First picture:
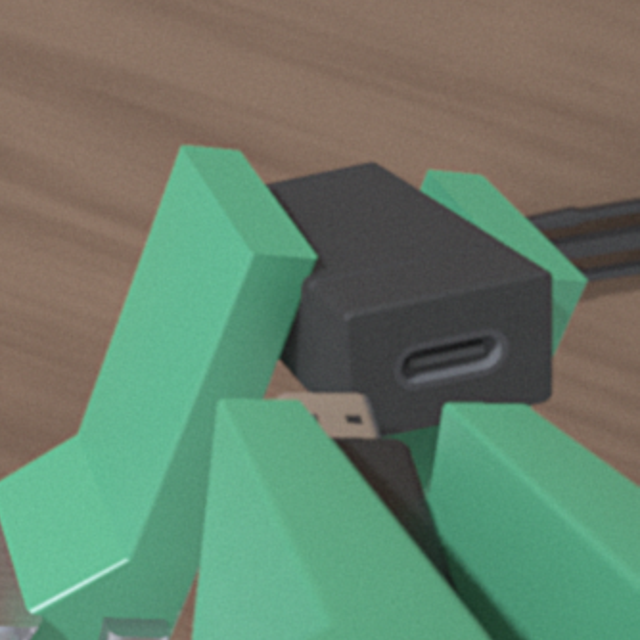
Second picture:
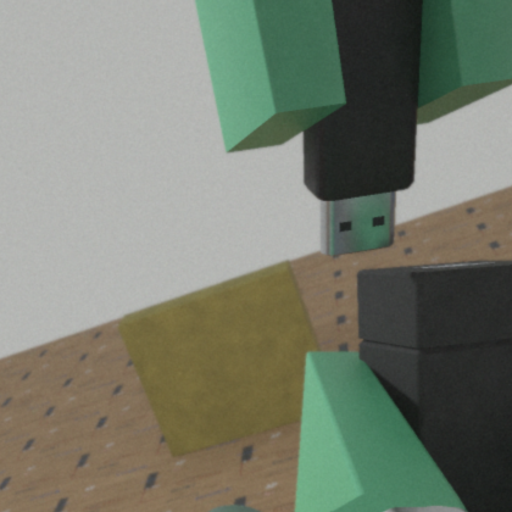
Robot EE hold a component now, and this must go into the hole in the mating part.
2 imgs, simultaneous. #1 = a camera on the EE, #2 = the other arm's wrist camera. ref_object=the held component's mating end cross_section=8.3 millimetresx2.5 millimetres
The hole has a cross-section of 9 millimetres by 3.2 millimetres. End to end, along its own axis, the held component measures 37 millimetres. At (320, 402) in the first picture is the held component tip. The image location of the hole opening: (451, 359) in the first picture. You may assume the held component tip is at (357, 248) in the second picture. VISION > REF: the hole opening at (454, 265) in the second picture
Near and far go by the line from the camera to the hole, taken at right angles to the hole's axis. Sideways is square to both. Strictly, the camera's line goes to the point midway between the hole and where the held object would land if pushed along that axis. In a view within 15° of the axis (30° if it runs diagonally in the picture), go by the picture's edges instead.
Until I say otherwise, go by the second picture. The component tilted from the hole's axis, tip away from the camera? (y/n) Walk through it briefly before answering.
If it were straight, the component would be seen about 88° from end-on
It's seen about 67° from end-on
Its back end leans 88 - 67 = 21° towards the camera, so its tip points away from the camera
Final answer: yes

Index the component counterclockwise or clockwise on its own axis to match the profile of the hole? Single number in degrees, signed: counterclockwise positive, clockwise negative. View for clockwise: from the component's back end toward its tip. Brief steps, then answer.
Across its tip, its midline runs from (321, 254) to (393, 242)
Matched to the hole, that would run from (324, 256) to (389, 240)
So it's rolled about 11° clockwise
Final answer: 11

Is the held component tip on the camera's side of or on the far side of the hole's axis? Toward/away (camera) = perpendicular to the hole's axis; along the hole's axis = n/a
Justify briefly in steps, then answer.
The second picture: tip at (357, 248), hole at (454, 265)
The first picture: tip at (320, 402), hole at (451, 359)
Let g be the gap along the axis, d the offset away from the second picture's camera, and s the offset to the right in the second picture
s ≈ -10.4 mm
In the second picture it looks 2.3 mm out along the axis: 1.0 g + 0.05 d = 2.3
In the first picture it looks 9.6 mm across the axis (down is positive): -0.97 d - 0.25 s = 9.6
Solving: g = 2.7 mm, d = -7.2 mm
Final answer: camera's side

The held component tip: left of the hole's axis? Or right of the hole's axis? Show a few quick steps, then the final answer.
Tip at (357, 248), hole at (454, 265)
Gap along the axis ≈ 2.7 mm
Pushed straight in, it lands at (357, 273)
Its miss has a component of 96.5 px left
Scale that way ≈ 9.3 px/mm
Offset = 96.5 / 9.3 = 10.4 mm
Final answer: left
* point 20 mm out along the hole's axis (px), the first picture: (568, 457)
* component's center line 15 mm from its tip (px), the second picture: (359, 111)
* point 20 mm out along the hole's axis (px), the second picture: (452, 84)
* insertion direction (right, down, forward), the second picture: [0.06, 0.99, 0.14]
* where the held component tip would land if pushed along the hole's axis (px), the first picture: (309, 389)

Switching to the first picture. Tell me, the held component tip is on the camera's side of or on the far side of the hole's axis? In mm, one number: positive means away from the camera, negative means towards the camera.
-7.6

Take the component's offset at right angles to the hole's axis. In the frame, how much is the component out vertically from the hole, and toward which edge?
10.1 mm, toward the bottom edge

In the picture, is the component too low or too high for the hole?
It's too low in the picture.
